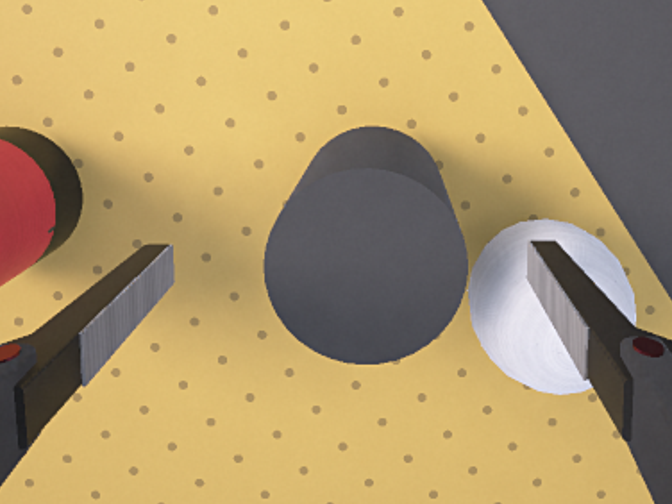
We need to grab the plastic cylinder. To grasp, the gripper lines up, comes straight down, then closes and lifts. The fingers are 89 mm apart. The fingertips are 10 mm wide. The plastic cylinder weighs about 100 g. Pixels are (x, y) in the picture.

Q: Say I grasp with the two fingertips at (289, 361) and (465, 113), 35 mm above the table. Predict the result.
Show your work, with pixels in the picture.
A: Way in: clear.
The fingers overlap it by 21 mm from their tips.
Width at the pads: 49 mm
Once gripped, the pads press on it head-on.
Weight: about 100 g
Center of mass: (370, 225), 2 mm horizontally from the middle of where it's gripped
The pads can hold that.
Answer: It's held firmly, and lifts cleanly.
